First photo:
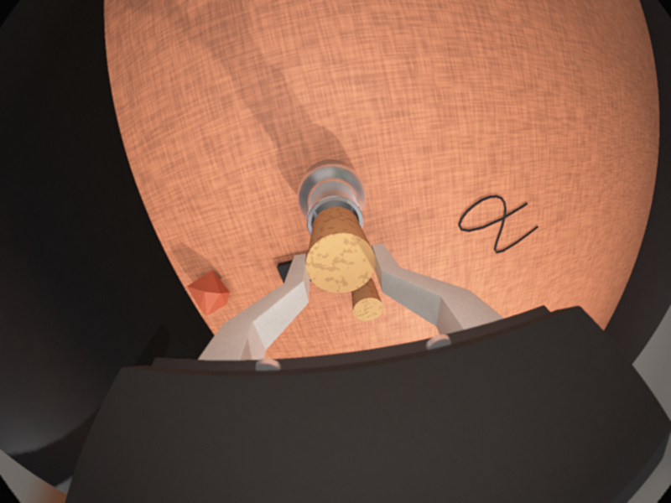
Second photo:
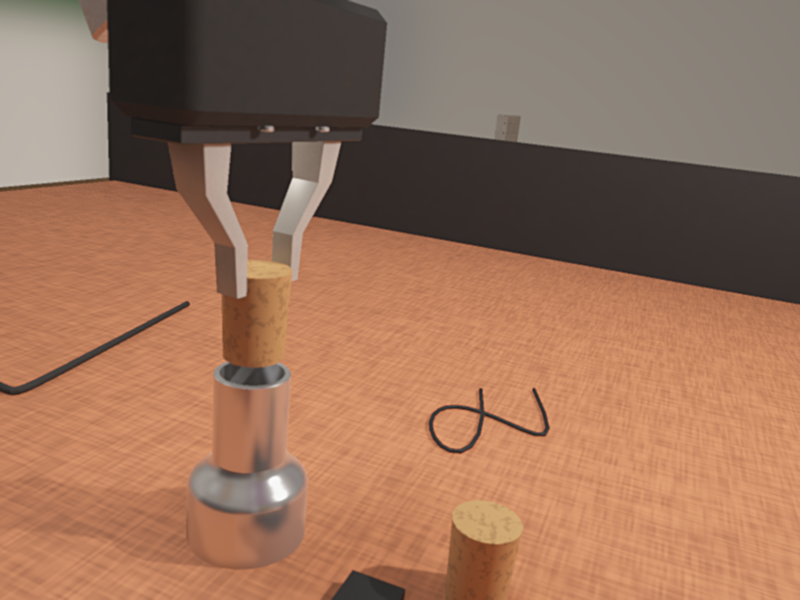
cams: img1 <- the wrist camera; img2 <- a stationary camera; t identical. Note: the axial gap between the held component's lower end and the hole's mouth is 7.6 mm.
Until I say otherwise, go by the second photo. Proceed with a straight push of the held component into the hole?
Yes. It's lined up and straight, so guide it straight in.
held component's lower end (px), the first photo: (335, 228)
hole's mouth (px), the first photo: (335, 223)
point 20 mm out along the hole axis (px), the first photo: (337, 238)
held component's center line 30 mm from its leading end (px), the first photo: (339, 256)
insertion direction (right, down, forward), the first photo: [-0.06, -0.47, 0.88]
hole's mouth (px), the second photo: (252, 372)
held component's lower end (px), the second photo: (253, 355)
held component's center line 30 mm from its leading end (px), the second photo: (256, 285)
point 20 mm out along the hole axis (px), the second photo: (254, 326)
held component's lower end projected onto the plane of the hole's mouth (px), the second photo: (252, 372)
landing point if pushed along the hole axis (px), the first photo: (335, 223)
